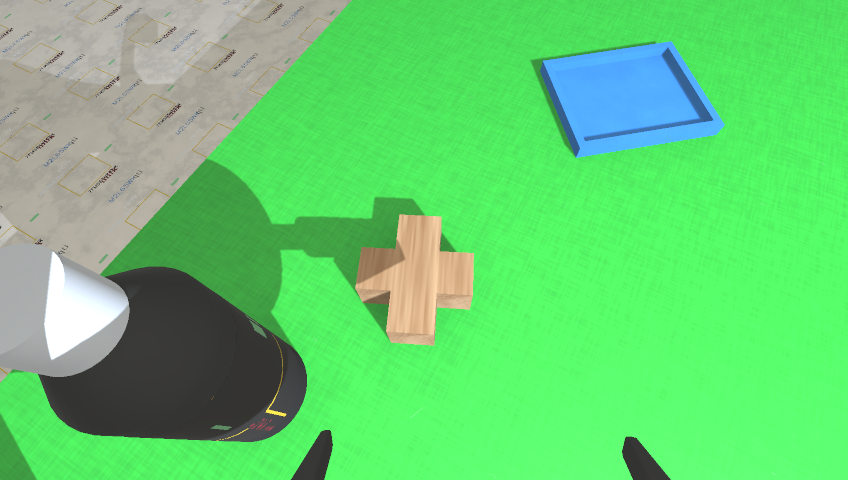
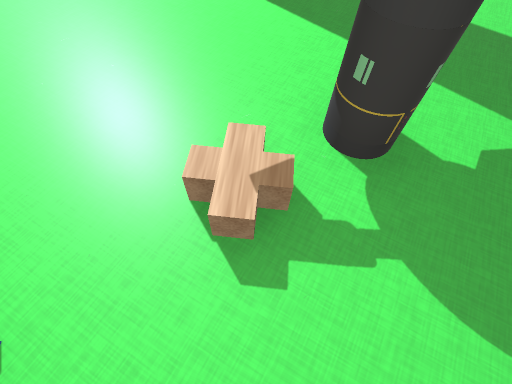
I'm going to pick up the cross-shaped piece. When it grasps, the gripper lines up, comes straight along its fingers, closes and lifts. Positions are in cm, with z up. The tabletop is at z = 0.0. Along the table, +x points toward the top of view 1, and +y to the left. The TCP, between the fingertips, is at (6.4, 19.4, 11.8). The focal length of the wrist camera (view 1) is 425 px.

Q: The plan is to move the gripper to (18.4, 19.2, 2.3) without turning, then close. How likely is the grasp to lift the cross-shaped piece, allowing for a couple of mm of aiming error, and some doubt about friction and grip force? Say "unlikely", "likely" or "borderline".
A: borderline

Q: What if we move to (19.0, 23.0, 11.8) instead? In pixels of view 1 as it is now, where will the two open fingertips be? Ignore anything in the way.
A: (273, 95) and (465, 94)
